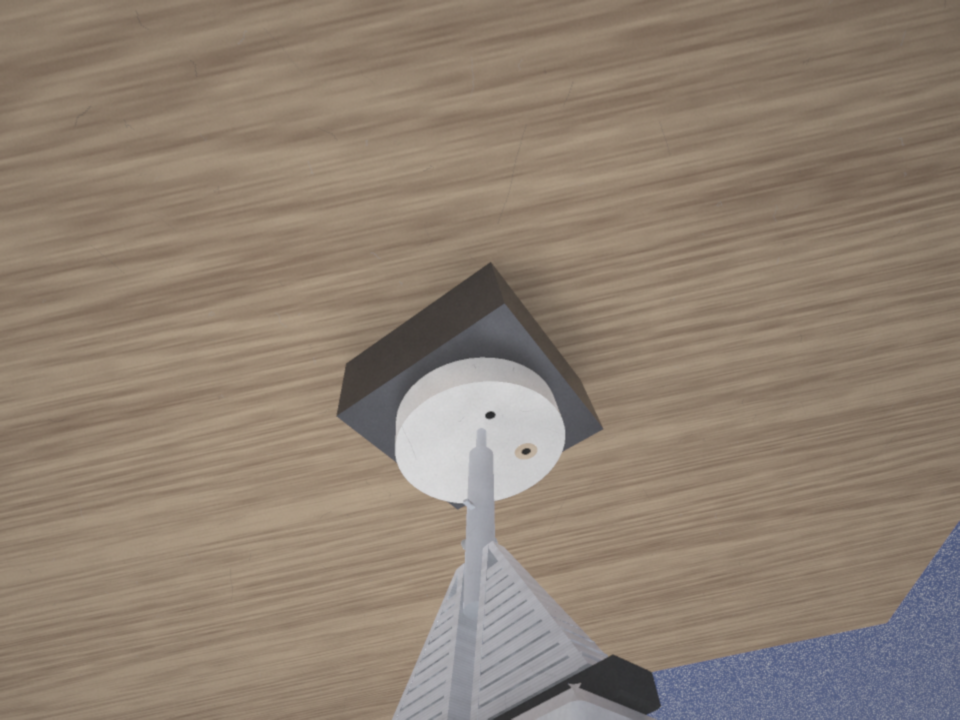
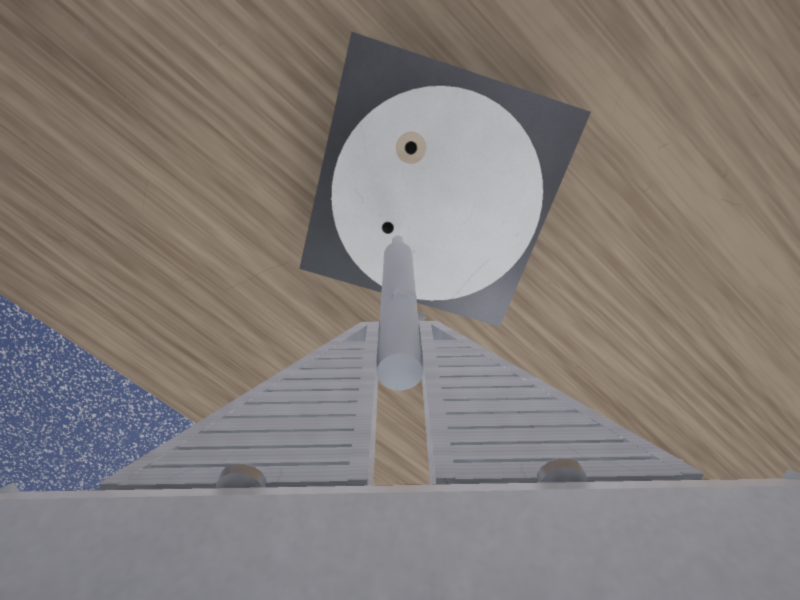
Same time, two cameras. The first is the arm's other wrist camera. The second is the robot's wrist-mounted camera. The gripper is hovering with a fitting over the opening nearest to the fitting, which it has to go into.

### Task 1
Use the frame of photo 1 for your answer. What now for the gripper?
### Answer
Swing the fitting's back end 7 degrees to the right and 4 degrees away from the viewer, pivoting on its tip. Move the fitting 4.4 mm to the right and 0.6 mm toward the viewer. Then slide it straight in.
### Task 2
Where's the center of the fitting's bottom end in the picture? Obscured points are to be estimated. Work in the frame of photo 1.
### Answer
(481, 431)
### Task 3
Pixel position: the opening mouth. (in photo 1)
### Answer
(490, 415)
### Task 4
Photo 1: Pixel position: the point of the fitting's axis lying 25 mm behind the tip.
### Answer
(480, 482)
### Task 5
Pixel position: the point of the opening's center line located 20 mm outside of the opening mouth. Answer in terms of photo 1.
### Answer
(497, 453)
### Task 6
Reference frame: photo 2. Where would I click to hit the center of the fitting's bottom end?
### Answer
(397, 240)
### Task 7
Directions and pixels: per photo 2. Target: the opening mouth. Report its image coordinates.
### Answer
(387, 227)
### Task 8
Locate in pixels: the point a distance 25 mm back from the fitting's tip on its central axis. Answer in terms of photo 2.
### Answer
(398, 273)
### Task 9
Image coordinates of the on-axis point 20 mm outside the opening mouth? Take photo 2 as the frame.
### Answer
(383, 241)
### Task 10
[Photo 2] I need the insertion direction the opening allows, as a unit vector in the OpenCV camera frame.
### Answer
[0.03, -0.36, 0.93]
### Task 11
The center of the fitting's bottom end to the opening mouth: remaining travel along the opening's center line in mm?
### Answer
7.3 mm
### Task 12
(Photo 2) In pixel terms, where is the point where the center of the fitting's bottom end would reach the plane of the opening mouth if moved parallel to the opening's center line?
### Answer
(398, 235)
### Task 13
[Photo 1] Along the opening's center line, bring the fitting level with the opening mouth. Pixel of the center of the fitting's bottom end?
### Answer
(479, 418)
